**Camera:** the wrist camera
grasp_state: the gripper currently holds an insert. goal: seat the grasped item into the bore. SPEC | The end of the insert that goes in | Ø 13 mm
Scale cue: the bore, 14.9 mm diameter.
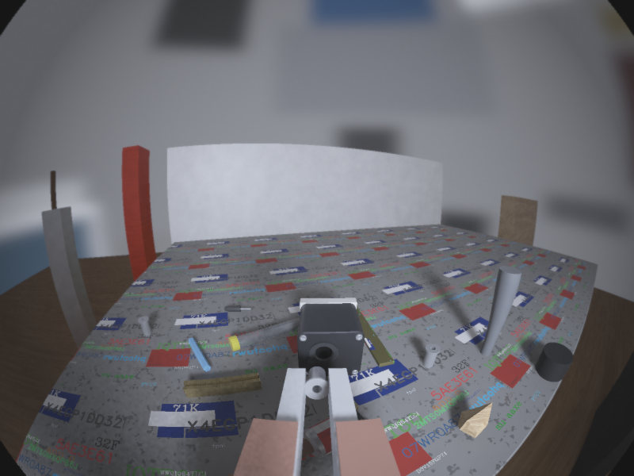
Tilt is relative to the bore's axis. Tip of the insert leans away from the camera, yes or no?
Yes

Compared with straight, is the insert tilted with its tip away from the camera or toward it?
It's tilted with its tip away from the camera.

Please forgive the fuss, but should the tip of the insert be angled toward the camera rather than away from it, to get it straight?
Yes

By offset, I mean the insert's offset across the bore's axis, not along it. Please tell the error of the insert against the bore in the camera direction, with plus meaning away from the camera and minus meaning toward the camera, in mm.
-6.1 mm

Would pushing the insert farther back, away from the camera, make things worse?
No

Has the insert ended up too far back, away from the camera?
No

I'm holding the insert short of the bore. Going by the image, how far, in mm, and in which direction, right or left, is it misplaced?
6.0 mm, left

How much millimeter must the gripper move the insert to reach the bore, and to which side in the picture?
6.0 mm to the right

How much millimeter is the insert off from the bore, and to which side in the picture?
6.0 mm to the left
